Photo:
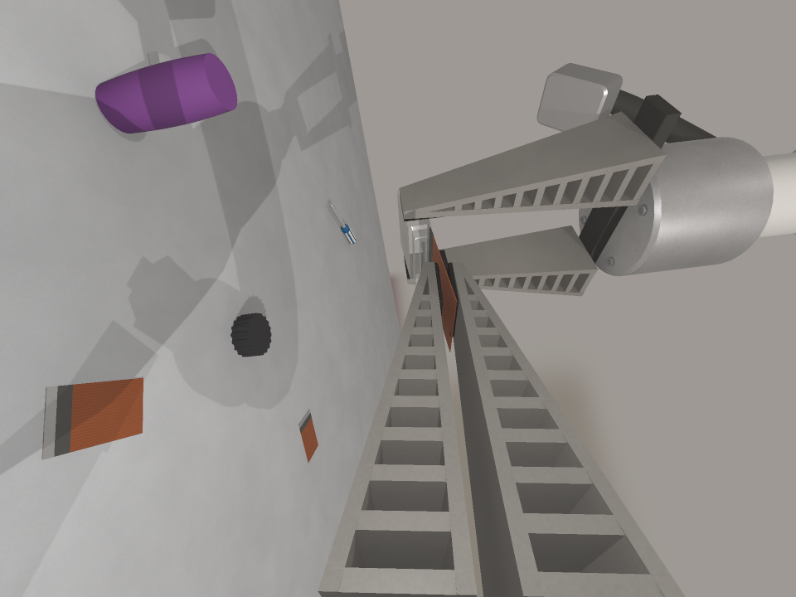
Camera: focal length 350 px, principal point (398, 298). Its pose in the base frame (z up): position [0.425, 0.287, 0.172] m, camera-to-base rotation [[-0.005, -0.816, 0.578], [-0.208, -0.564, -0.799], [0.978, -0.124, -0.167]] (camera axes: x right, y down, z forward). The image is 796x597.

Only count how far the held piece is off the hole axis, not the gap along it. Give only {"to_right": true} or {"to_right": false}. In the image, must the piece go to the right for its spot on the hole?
{"to_right": false}
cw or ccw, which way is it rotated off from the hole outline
cw
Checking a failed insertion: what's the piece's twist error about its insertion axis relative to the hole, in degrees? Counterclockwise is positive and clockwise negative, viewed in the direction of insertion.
-2°
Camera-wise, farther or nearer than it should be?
Nearer
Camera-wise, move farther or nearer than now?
Farther
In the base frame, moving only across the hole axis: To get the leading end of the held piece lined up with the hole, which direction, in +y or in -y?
-y
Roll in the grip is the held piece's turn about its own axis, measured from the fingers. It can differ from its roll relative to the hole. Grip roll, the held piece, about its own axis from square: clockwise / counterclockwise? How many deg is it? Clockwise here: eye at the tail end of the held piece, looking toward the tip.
1° counterclockwise
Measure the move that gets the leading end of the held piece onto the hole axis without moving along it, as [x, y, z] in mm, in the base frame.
[-0.6, -14.3, -3.1]
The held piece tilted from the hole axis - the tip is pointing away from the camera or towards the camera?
away
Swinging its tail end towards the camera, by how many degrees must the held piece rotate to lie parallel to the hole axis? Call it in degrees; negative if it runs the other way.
-6
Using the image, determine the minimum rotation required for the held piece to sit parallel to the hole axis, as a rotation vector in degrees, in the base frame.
[1, 1, 6]
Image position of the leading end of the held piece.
(427, 249)
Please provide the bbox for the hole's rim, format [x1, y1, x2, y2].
[421, 241, 425, 284]
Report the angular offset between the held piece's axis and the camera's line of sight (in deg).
40
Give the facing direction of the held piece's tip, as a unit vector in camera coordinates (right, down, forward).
[-0.14, -0.72, 0.68]
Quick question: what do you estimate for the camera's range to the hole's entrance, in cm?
17.0 cm
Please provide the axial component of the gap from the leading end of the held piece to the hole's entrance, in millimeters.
4.4
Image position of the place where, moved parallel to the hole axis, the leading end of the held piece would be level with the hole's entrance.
(425, 242)
